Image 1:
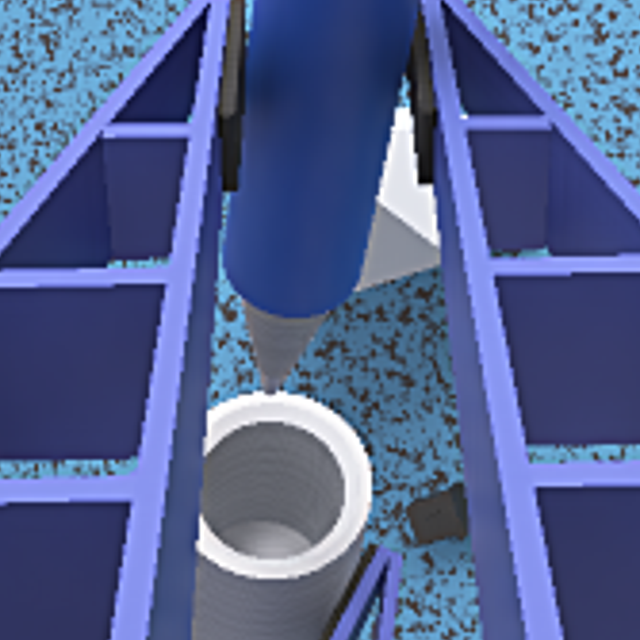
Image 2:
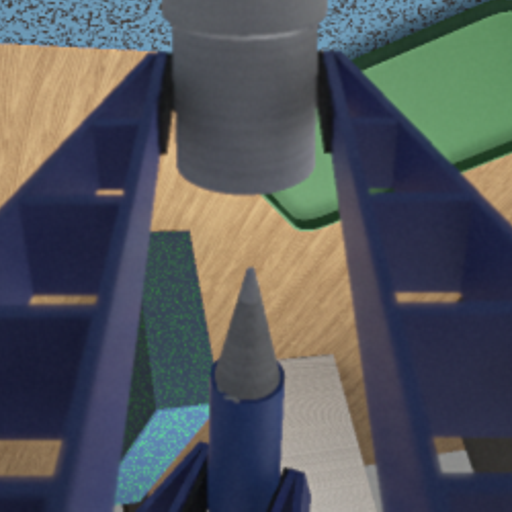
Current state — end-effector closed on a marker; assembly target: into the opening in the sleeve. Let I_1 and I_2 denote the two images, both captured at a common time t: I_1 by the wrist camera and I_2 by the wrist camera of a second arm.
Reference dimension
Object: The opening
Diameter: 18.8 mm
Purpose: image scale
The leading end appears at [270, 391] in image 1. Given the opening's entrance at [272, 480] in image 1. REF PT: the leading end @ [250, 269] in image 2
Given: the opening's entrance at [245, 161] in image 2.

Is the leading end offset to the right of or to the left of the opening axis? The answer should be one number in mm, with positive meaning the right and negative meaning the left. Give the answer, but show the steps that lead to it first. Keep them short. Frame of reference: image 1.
Leading end at [270, 391], opening at [272, 480]
Gap along the axis ≈ 21.4 mm
Pushed straight in, it lands at [259, 490]
Its miss has a component of 11.5 px to the left
Scale that way ≈ 8.04 px/mm
Offset = 11.5 / 8.04 = 1.4 mm
Answer: -1.4
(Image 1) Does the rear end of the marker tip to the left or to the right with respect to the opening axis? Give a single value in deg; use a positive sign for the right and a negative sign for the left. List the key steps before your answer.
Leading end at [270, 391]
50 mm back along its center line: [321, 89]
If it were straight, that would be at [302, 89]
The difference has a component of 19.0 px to the right
At about 10.53 px/mm, that's 19.0 / 10.53 = 1.8 mm
Its rear end leans asin(1.8 / 50) = 2° that way, so its leading end points to the left
Answer: 2
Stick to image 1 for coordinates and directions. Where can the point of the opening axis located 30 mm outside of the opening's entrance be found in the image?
[288, 337]
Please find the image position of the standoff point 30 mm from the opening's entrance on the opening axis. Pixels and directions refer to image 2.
[246, 302]
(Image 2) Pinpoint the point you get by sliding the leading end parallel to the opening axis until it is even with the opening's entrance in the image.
[250, 165]
